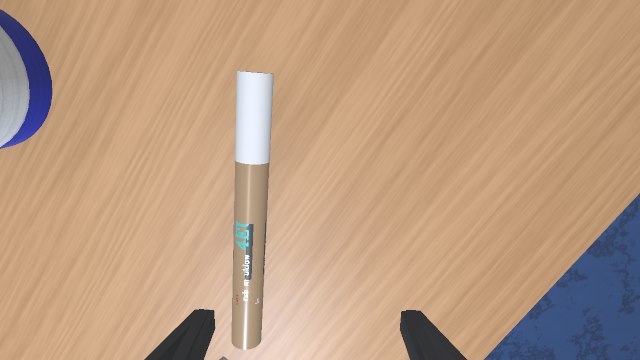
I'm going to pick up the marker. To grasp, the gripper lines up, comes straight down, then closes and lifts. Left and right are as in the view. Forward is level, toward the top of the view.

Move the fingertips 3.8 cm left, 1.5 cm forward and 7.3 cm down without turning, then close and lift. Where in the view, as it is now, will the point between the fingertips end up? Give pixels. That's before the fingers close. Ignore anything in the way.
(234, 203)

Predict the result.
It's held firmly, and lifts cleanly.

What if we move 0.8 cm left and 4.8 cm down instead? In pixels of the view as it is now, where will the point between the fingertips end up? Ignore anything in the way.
(291, 252)

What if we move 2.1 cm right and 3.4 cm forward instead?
(374, 223)
